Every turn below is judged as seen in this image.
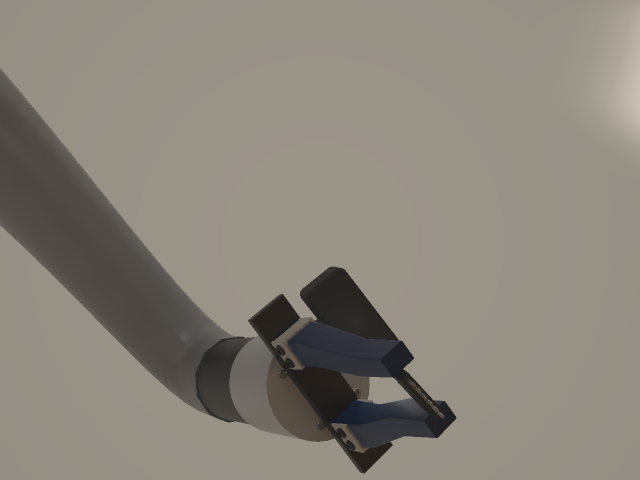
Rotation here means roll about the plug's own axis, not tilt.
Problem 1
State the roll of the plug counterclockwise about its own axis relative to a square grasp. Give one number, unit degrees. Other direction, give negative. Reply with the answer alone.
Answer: 6.8
